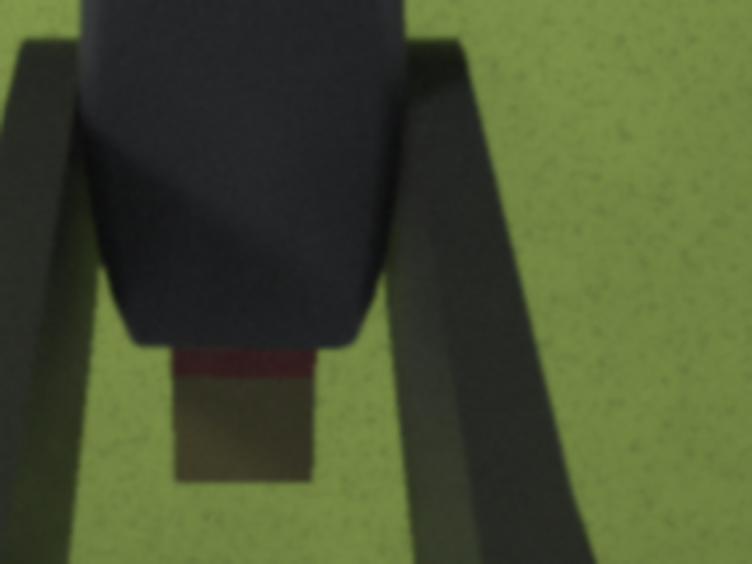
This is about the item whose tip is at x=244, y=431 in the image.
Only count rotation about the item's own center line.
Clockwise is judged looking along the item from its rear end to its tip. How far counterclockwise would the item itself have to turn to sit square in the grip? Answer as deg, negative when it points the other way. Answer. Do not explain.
0

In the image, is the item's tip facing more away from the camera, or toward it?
Away

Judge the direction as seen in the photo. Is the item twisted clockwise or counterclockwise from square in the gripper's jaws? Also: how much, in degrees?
0°

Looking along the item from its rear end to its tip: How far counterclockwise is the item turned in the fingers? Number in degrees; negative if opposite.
0

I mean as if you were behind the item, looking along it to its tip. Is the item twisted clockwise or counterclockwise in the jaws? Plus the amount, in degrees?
0°
